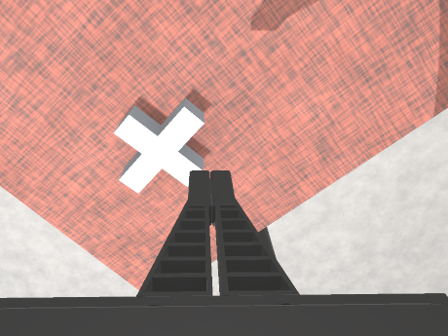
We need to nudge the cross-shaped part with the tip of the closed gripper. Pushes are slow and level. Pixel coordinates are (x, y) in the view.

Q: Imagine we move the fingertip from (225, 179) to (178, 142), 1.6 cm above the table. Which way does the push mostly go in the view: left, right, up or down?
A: left

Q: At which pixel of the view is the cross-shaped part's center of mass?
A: (161, 146)

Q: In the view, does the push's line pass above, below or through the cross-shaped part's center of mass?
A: Above it

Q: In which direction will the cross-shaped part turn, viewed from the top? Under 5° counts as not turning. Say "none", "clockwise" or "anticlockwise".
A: anticlockwise
